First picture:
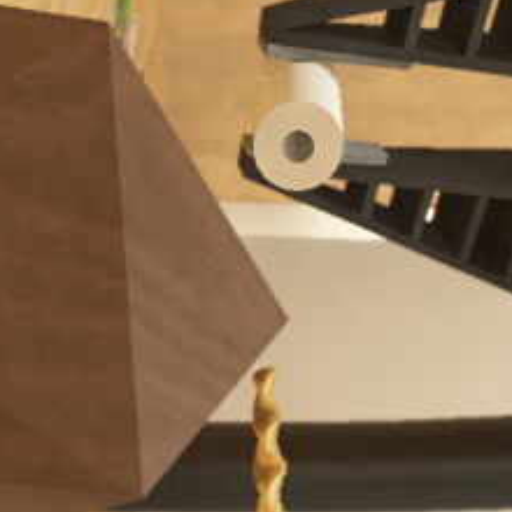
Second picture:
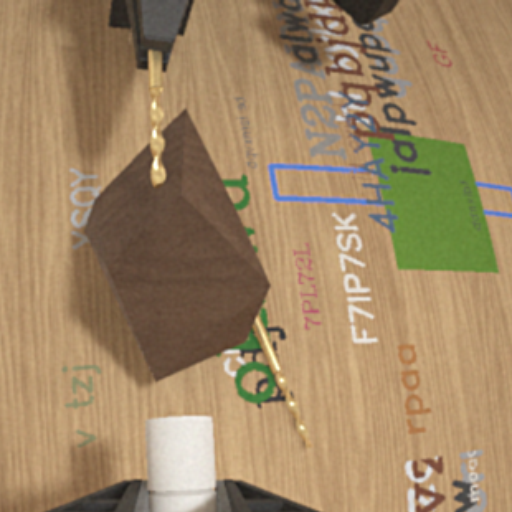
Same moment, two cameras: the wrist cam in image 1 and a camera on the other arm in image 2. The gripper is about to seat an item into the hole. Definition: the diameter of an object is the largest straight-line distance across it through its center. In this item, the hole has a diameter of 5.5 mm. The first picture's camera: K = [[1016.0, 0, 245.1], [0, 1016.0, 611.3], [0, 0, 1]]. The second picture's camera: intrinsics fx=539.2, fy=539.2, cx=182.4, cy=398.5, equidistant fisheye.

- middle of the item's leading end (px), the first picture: (266, 373)
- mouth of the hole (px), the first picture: (298, 147)
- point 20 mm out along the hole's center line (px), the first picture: (300, 205)
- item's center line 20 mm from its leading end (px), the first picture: (270, 474)
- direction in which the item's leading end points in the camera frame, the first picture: [-0.01, -0.76, 0.65]
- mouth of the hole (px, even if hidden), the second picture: (178, 419)
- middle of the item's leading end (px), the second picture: (158, 185)
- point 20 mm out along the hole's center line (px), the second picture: (174, 332)
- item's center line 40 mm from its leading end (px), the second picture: (155, 69)
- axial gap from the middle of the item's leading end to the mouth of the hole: 61.3 mm
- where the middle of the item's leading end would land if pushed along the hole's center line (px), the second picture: (168, 421)
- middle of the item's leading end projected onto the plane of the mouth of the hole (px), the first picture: (267, 155)

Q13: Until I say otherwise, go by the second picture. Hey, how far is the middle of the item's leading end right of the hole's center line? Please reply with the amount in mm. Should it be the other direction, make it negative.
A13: -2.3

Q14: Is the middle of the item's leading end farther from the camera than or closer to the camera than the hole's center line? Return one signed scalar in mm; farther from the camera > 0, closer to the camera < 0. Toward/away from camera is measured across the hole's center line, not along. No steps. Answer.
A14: 4.8

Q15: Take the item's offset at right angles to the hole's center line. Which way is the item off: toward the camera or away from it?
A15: Away from the camera, 4.8 mm.

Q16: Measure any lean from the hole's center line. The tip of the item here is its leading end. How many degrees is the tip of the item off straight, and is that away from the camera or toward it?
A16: 1.7°, away from the camera
